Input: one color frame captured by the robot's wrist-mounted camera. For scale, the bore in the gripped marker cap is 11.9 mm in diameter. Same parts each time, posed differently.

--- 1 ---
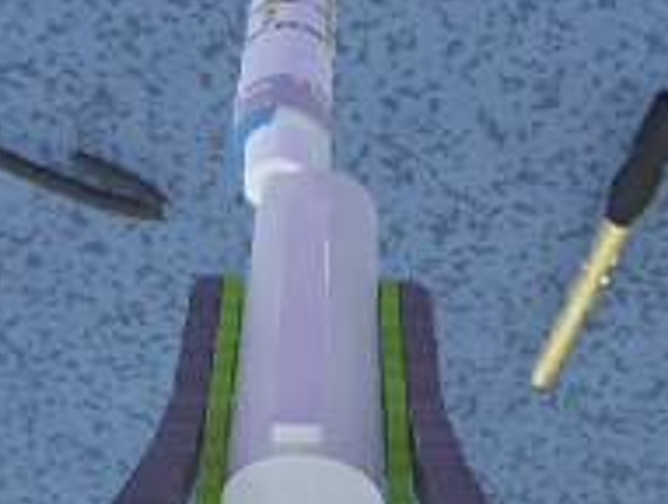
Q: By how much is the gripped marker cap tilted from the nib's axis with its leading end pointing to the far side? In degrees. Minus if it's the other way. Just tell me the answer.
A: -1
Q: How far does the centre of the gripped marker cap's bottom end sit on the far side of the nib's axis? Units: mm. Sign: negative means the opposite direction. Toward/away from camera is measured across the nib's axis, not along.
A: -1.8
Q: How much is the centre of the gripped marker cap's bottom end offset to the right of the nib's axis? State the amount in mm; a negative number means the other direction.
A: 5.4
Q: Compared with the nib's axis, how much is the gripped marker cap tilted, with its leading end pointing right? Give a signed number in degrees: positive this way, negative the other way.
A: 1
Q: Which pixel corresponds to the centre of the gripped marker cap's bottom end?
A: (316, 214)
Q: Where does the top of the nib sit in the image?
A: (276, 211)

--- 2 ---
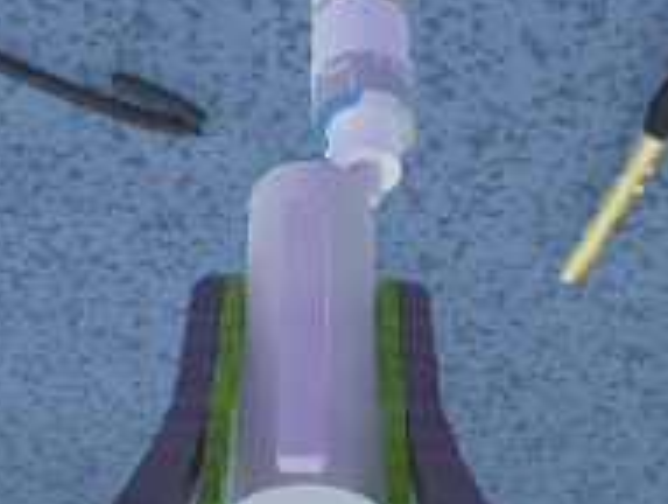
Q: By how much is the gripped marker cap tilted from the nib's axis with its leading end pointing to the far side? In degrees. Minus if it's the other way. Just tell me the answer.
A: 0
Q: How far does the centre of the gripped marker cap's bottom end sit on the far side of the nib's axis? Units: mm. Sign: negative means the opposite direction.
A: -2.3
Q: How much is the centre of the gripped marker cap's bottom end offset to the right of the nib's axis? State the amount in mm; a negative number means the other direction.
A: -7.5
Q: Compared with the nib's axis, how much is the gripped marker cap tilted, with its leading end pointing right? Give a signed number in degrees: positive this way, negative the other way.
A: 0
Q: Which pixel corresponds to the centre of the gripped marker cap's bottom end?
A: (310, 200)
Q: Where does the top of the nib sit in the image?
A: (367, 201)

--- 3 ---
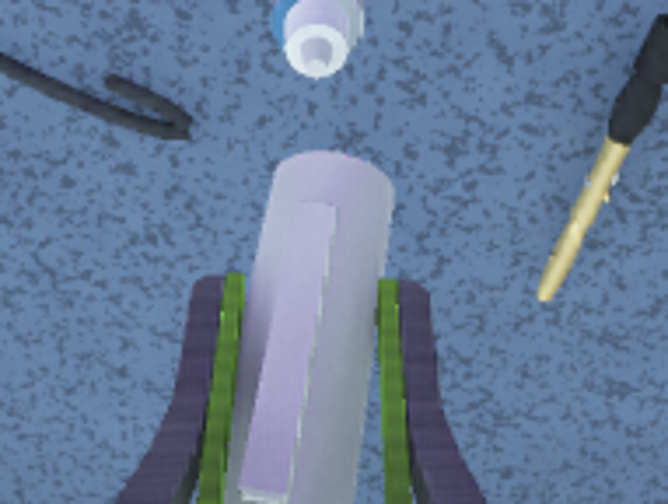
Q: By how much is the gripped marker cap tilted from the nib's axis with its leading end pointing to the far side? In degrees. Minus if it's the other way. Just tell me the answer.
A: -19
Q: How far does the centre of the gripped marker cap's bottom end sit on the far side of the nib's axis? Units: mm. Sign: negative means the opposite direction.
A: 1.0
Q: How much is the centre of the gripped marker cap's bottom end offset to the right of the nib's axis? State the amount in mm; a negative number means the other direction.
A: 2.8
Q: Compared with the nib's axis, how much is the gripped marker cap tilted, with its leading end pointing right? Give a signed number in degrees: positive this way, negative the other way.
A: 8
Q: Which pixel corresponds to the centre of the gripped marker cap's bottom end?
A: (334, 184)
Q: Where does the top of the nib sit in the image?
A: (316, 69)

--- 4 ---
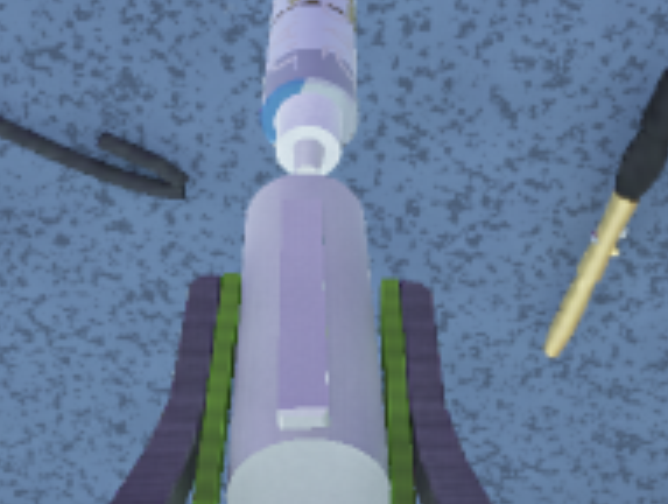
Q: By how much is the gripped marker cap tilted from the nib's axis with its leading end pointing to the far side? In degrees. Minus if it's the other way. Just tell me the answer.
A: 3
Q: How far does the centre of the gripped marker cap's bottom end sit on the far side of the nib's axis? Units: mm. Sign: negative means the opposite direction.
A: -1.9
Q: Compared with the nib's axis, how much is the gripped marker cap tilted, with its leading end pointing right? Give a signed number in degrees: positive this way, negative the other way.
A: -2
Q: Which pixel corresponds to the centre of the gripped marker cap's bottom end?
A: (305, 220)
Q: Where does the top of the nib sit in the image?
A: (307, 174)

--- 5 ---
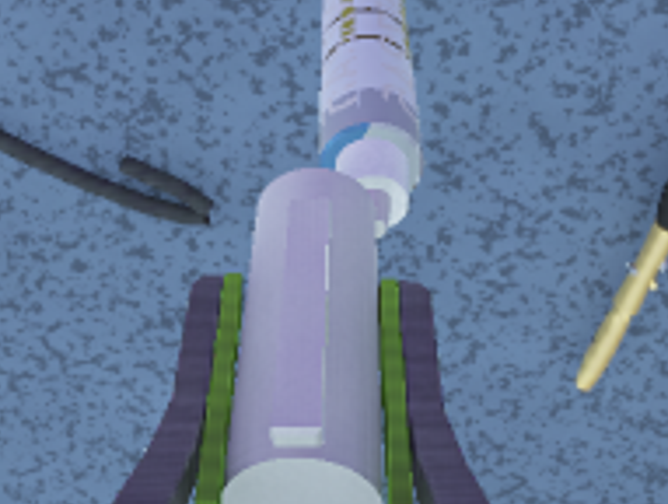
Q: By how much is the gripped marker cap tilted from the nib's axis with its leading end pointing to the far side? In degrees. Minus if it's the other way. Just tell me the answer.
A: -1
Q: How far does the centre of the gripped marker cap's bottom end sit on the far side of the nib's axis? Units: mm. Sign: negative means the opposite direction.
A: -3.2
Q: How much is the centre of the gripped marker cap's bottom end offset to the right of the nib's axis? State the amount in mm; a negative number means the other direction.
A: -7.8
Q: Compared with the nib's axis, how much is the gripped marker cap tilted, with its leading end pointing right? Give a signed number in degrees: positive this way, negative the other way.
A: 1
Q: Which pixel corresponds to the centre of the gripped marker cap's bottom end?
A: (316, 212)
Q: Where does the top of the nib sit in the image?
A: (374, 229)

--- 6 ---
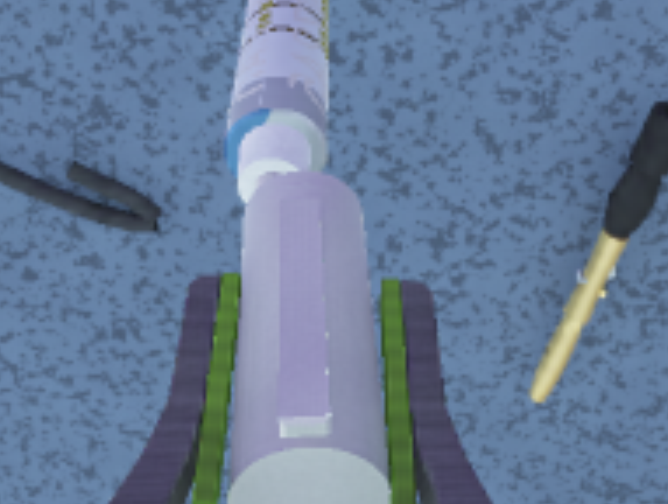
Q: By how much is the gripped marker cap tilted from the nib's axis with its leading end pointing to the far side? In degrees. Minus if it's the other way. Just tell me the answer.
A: 0
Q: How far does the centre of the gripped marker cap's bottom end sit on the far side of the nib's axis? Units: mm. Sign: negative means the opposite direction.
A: -1.0
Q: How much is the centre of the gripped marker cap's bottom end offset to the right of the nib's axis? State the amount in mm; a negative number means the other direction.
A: 4.5
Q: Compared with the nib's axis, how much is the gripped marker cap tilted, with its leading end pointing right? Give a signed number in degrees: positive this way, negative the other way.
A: -2
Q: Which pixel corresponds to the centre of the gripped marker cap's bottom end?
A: (303, 217)
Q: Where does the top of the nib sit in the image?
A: (270, 211)

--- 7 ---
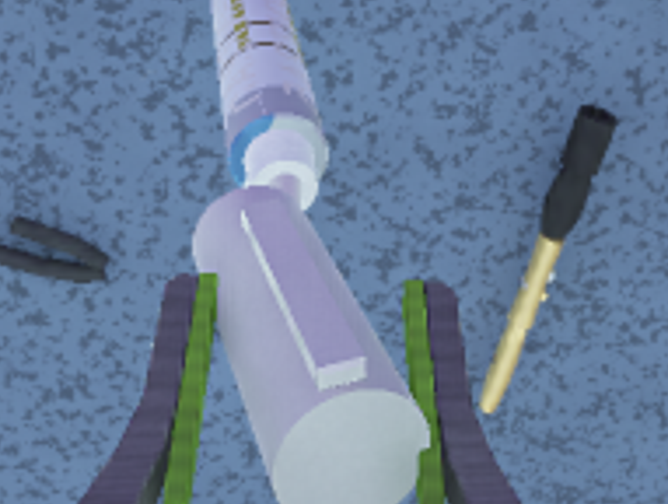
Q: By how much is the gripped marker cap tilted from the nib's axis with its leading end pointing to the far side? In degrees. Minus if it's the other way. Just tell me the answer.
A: 5
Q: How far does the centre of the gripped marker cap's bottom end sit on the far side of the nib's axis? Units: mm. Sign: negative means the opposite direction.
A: -0.9
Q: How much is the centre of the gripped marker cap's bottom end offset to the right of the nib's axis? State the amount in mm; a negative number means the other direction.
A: -5.7
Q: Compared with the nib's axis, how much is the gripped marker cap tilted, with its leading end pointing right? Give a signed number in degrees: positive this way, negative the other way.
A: -10
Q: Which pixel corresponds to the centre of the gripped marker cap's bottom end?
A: (250, 238)
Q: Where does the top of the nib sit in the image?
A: (288, 210)
